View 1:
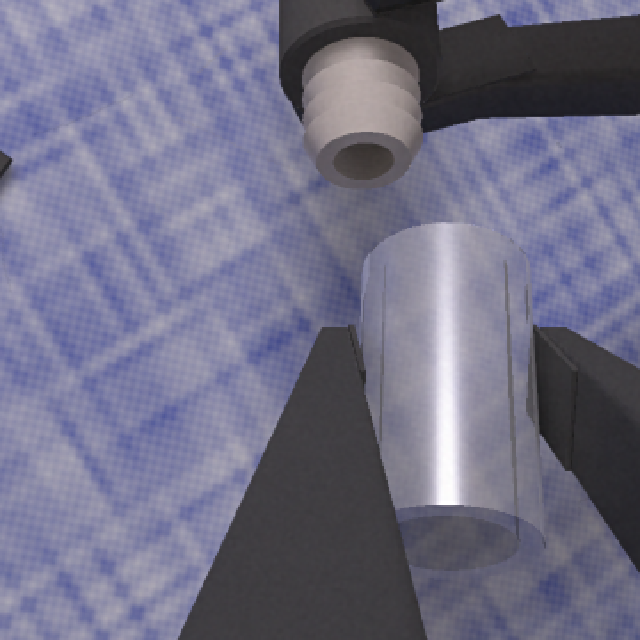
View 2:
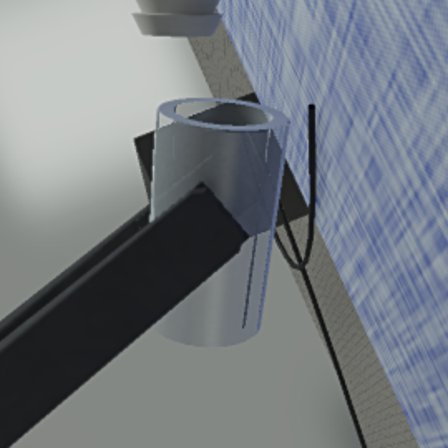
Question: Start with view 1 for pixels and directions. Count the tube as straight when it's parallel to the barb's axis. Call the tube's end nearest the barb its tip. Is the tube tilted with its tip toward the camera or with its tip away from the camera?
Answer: It's tilted 5° with its tip away from the camera.

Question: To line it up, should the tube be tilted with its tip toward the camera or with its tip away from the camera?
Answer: Tilt it 5° with its tip toward the camera.

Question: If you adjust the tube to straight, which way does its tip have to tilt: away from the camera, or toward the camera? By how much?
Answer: Toward the camera, 5 degrees

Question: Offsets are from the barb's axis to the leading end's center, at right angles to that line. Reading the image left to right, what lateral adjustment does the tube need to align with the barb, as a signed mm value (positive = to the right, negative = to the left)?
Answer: -9.2 mm

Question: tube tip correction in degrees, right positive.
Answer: -3

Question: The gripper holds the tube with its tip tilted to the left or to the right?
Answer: The tip is tilted to the right.

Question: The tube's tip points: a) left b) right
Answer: b

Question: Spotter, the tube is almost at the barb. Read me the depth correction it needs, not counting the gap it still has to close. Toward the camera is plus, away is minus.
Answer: +10.2 mm

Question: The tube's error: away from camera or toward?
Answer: Away from the camera.
